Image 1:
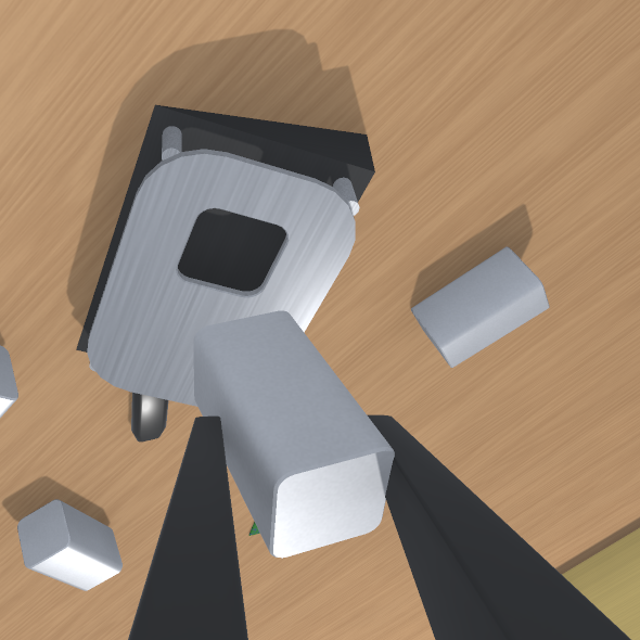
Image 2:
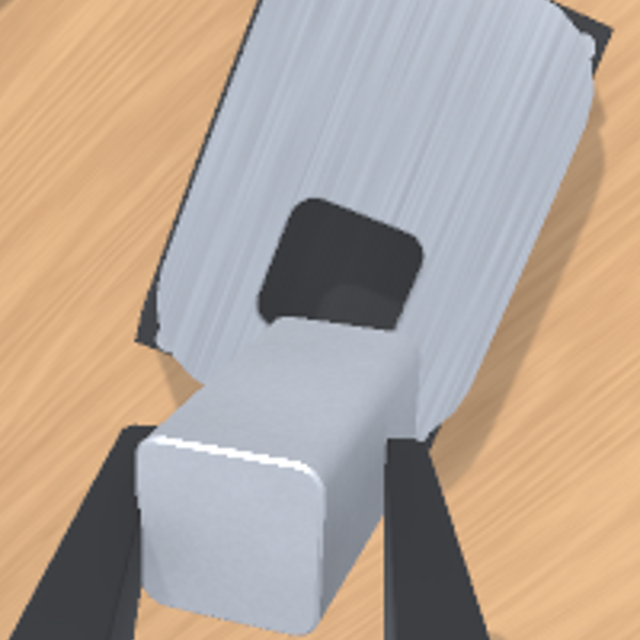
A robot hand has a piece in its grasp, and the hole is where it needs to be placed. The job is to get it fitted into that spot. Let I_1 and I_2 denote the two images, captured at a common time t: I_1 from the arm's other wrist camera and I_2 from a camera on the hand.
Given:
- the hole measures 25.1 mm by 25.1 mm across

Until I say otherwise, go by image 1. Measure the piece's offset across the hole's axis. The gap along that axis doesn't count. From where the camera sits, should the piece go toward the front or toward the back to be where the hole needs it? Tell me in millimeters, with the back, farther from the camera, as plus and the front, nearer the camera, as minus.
+6.3 mm
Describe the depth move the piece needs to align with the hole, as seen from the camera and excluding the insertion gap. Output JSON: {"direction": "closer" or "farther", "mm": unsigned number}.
{"direction": "farther", "mm": 6.3}
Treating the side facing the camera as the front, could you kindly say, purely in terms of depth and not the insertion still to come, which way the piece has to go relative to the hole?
Toward the back
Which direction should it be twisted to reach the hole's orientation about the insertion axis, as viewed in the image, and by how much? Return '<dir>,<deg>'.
clockwise,19
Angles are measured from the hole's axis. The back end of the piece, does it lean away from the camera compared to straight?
No
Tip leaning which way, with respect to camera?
Away from the camera.
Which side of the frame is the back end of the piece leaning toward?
Right
